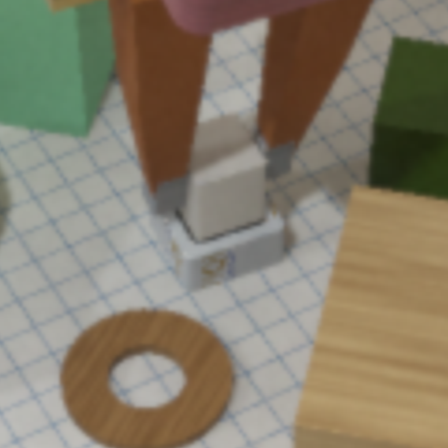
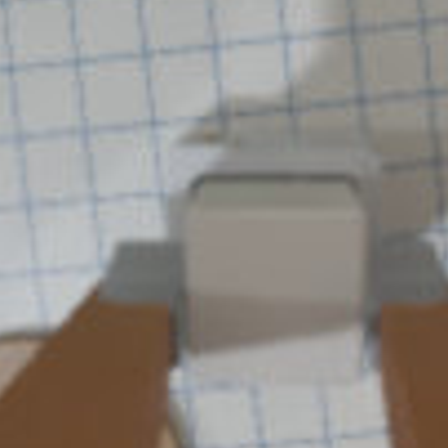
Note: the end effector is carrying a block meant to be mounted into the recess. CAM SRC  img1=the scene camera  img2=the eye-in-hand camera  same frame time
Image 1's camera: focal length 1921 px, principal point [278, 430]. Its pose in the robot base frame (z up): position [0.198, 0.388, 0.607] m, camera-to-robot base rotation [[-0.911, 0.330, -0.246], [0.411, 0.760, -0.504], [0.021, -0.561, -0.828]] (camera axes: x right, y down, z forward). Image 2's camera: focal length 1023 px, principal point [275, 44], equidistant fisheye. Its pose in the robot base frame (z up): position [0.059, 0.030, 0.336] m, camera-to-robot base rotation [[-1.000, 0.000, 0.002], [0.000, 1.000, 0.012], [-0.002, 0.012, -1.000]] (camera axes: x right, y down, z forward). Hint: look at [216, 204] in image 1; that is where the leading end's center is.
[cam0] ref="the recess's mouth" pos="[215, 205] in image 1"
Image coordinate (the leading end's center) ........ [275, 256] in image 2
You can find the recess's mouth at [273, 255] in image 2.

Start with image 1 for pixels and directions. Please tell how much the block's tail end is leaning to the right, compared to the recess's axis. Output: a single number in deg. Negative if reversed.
0
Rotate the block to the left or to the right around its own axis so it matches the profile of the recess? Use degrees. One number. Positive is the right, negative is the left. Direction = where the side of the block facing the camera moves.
0
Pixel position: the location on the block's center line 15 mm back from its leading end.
[216, 168]
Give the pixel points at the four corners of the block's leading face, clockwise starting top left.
[169, 190], [235, 169], [263, 218], [197, 240]
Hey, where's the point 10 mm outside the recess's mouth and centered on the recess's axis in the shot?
[215, 181]
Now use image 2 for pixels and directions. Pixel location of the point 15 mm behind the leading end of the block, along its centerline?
[275, 282]
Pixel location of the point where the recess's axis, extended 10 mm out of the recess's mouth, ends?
[273, 271]
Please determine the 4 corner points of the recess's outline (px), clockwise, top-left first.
[194, 176], [352, 176], [350, 330], [195, 330]
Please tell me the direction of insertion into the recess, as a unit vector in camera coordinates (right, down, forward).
[0.00, -0.01, 1.00]
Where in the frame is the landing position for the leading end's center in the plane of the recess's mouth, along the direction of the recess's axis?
[275, 256]
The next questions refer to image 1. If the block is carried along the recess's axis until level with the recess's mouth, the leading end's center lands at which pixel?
[216, 205]
